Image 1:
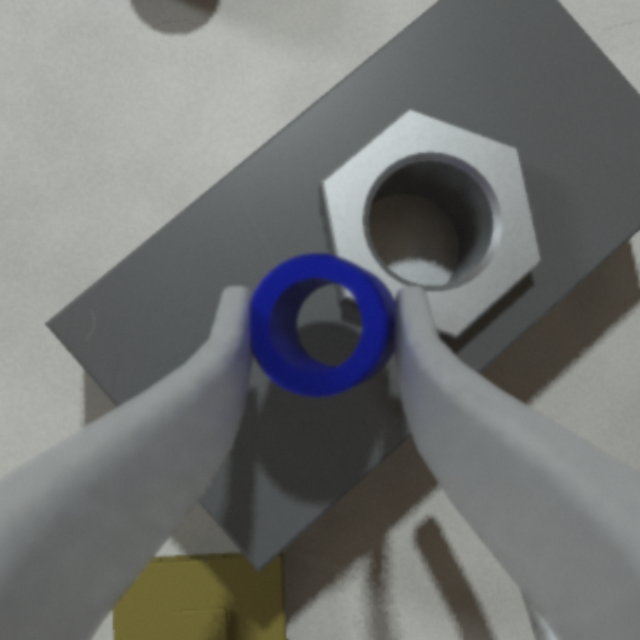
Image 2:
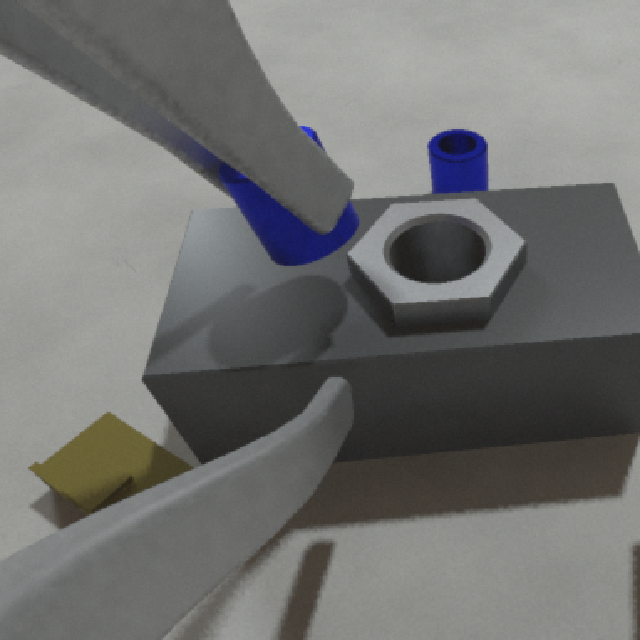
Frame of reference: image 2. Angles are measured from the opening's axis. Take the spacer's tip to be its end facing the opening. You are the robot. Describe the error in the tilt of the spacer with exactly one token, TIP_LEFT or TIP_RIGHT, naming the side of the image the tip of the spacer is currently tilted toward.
TIP_RIGHT

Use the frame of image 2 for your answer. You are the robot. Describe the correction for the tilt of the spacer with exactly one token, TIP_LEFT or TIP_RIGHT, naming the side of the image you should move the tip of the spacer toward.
TIP_LEFT

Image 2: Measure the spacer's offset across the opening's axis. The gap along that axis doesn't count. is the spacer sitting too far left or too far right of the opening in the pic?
too far left

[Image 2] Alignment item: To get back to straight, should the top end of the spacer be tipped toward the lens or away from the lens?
The top end should be tipped 8.5° toward the lens.
